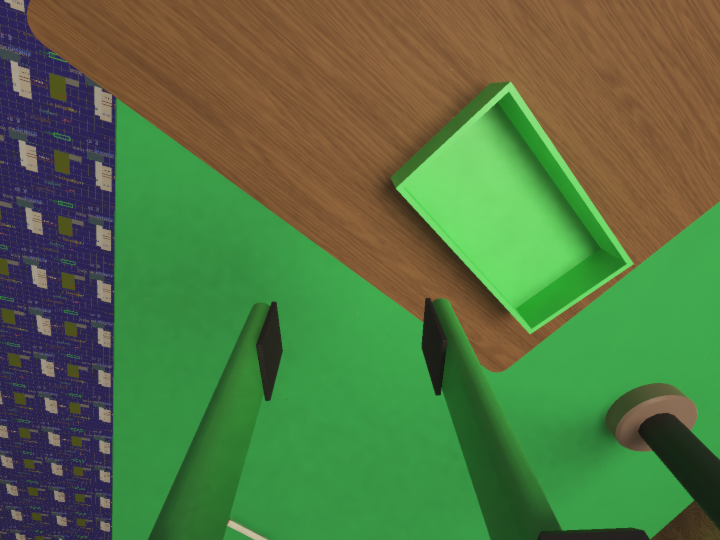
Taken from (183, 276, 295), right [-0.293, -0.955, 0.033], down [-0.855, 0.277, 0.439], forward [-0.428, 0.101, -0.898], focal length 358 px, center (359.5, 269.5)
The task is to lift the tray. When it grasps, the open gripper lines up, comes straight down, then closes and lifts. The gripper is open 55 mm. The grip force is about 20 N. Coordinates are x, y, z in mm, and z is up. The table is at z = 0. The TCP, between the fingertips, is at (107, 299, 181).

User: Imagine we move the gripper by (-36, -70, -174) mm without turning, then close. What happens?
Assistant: It's held firmly, and lifts cleanly.

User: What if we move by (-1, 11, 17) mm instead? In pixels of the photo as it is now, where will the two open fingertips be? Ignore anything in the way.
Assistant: (243, 365) and (403, 360)

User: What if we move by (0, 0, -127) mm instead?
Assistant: (310, 221) and (388, 220)

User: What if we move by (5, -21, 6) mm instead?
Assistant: (326, 311) and (479, 307)

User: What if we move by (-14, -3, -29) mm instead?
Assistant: (307, 312) and (423, 309)

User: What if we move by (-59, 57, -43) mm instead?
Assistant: (241, 389) and (336, 386)

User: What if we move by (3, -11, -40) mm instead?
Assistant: (312, 267) and (427, 264)

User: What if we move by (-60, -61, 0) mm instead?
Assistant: (463, 397) and (587, 394)

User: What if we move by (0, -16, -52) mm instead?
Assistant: (325, 259) and (433, 257)
